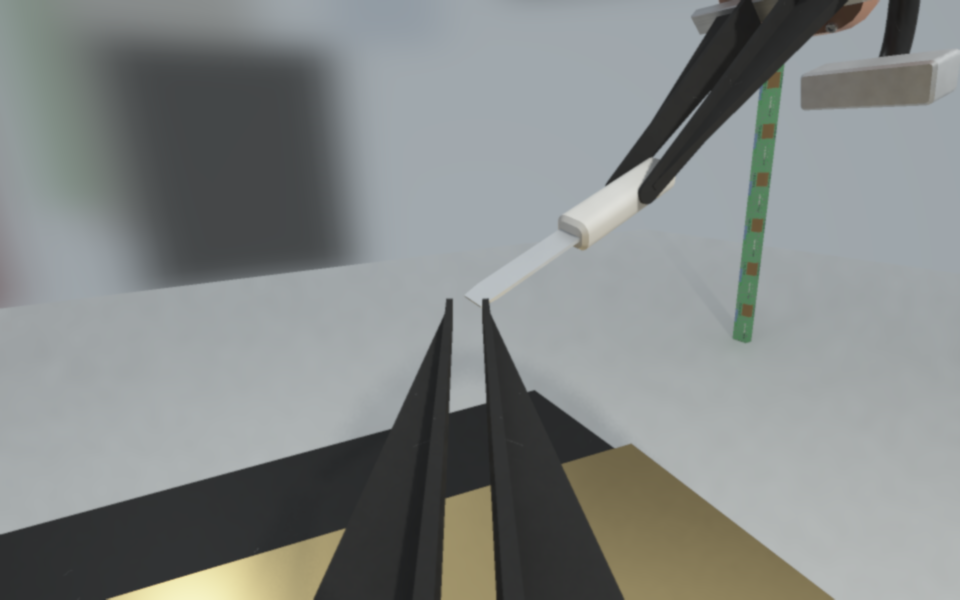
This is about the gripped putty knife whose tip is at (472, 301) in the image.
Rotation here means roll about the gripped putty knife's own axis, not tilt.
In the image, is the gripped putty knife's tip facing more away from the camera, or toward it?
toward

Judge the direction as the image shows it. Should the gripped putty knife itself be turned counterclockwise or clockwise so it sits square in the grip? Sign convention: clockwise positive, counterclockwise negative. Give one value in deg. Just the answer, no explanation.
-17

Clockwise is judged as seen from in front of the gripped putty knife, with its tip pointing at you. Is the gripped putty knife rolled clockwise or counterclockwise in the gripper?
clockwise
